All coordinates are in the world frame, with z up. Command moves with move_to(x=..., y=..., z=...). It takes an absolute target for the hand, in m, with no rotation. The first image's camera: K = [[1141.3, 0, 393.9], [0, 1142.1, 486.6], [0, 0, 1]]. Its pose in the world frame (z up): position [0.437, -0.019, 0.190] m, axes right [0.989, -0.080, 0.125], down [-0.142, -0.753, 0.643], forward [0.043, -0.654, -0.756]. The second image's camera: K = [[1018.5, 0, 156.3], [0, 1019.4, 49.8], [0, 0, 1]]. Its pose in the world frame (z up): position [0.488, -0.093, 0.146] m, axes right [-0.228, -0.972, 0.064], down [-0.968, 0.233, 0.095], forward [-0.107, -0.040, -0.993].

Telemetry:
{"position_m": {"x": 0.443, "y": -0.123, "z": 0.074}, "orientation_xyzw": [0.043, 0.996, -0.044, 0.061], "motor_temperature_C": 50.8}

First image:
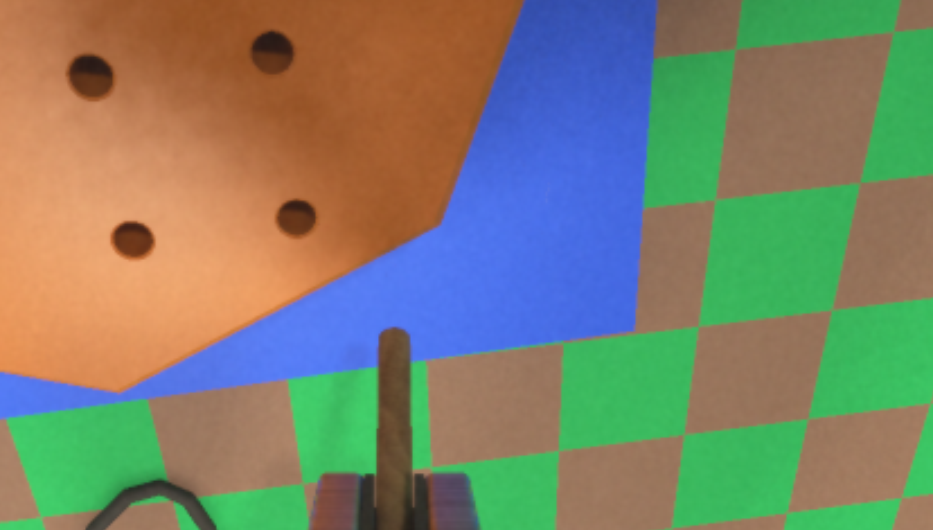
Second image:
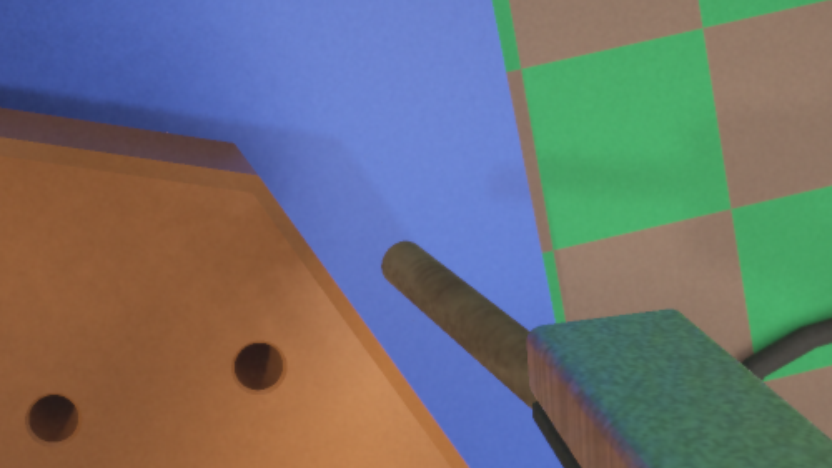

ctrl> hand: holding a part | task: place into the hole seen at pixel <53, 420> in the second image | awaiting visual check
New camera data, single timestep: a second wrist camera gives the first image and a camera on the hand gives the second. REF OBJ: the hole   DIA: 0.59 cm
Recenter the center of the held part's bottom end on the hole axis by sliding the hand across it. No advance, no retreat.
move_to(x=0.431, y=-0.081, z=0.074)
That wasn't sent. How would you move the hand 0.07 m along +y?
move_to(x=0.443, y=-0.053, z=0.074)
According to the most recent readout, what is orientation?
[0.043, 0.996, -0.044, 0.061]
